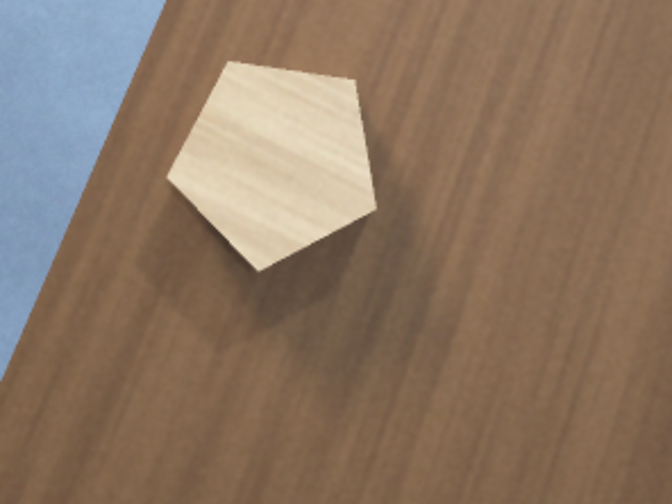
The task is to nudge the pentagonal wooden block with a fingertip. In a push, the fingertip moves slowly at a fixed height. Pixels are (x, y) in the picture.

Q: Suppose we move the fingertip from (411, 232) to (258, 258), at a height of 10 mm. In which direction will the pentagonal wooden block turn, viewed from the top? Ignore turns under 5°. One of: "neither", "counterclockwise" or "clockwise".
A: clockwise
